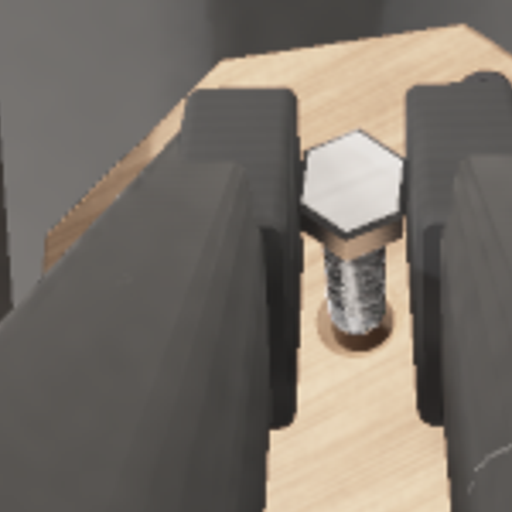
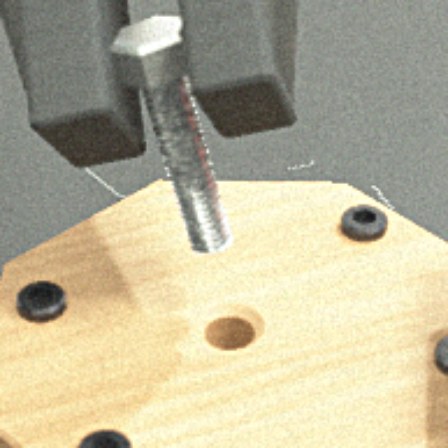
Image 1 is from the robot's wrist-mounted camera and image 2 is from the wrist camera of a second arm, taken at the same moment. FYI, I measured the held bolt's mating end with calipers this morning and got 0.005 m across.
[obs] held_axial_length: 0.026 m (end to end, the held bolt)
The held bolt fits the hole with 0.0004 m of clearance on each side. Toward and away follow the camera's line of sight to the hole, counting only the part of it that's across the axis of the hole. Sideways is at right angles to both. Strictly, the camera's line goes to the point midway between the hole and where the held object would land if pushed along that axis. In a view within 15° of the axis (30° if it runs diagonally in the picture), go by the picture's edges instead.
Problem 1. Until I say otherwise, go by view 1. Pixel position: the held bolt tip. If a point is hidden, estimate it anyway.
(356, 306)

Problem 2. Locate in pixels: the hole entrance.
(360, 317)

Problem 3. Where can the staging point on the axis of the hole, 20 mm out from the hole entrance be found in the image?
(296, 203)

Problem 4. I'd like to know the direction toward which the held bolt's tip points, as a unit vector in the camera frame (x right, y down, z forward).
[0.02, 0.39, 0.92]

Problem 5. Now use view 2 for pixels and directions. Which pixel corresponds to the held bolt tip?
(211, 244)

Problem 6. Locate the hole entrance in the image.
(229, 326)

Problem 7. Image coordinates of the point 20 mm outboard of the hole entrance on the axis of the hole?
(227, 181)

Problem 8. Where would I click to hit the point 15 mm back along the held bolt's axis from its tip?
(176, 124)

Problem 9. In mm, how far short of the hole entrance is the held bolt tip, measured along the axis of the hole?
8.6 mm

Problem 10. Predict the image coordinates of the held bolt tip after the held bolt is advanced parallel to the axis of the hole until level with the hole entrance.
(213, 303)

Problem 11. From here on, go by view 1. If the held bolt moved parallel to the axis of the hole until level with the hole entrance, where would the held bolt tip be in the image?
(382, 352)

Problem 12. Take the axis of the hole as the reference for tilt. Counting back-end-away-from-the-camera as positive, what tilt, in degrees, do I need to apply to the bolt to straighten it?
13.0 degrees

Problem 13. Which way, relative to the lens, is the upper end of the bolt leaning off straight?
Toward the lens

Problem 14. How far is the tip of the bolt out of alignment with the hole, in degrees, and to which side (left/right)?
9.2 degrees, left

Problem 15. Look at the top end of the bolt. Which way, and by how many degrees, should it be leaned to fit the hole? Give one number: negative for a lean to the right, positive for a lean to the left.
+9.2°

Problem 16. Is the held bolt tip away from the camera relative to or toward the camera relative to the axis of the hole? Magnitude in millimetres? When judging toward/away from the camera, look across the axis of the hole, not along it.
toward, 4.2 mm

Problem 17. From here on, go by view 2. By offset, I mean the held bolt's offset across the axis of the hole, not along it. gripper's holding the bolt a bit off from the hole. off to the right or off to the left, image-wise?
to the left

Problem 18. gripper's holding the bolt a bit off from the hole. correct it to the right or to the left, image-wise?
to the right
